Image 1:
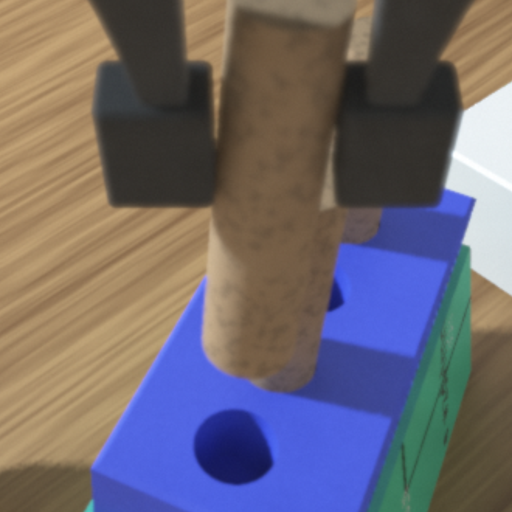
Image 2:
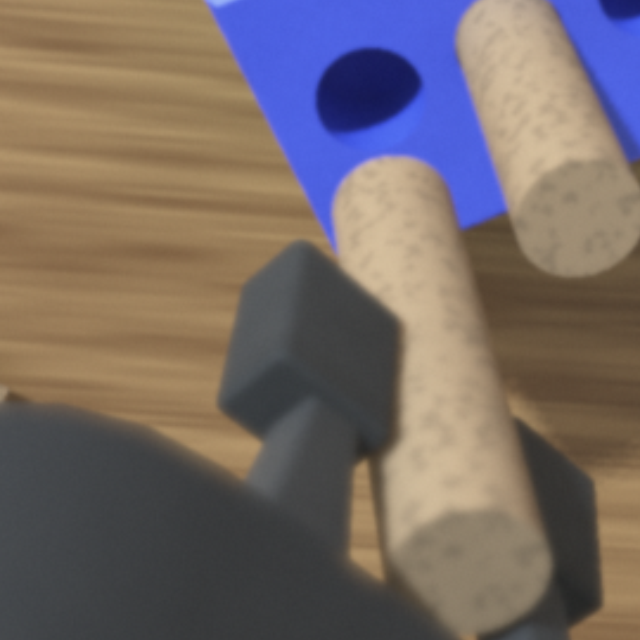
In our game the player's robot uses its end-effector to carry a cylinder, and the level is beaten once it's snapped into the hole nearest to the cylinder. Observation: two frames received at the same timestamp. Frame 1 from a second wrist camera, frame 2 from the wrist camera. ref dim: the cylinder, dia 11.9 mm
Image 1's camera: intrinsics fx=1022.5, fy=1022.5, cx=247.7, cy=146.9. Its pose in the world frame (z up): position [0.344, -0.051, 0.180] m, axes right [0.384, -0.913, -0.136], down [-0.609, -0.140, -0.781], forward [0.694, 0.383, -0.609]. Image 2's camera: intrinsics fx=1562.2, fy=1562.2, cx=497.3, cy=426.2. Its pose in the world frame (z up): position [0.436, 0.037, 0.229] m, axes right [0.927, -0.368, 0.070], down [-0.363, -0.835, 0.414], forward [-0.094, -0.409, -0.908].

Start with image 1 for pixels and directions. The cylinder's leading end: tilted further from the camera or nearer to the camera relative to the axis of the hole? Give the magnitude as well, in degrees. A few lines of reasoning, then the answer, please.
Leading end at (248, 339)
50 mm back along its center line: (289, 20)
If it were straight, that would be at (288, 20)
The difference has a component of 0.0 px further from the camera
At about 6.25 px/mm, that's 0.0 / 6.25 = 0.0 mm
Its back end leans asin(0.0 / 50) = 0° that way
Answer: 0°
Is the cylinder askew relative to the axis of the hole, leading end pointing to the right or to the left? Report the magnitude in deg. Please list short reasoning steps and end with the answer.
Leading end at (248, 339)
50 mm back along its center line: (289, 20)
If it were straight, that would be at (288, 20)
The difference has a component of 0.4 px to the right
At about 10.65 px/mm, that's 0.4 / 10.65 = 0.0 mm
Its back end leans asin(0.0 / 50) = 0° that way
Answer: 0°
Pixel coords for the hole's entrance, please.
(235, 445)
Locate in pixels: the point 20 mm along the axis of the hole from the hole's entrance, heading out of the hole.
(245, 364)
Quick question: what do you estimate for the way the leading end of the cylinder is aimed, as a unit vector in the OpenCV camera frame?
[-0.08, 0.73, 0.68]
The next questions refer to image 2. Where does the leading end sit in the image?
(393, 210)
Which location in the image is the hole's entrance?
(370, 99)
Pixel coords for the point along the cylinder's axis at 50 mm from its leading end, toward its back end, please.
(462, 545)
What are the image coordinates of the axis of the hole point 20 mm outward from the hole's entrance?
(388, 184)
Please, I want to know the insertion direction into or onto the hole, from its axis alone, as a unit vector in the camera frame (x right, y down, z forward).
[-0.15, -0.59, 0.79]
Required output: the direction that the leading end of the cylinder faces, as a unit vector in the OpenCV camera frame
[-0.15, -0.59, 0.79]
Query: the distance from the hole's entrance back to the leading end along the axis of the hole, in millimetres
25.4 mm
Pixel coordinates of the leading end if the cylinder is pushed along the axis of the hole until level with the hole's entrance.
(370, 99)
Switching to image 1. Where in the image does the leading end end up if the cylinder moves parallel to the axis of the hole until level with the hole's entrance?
(235, 445)
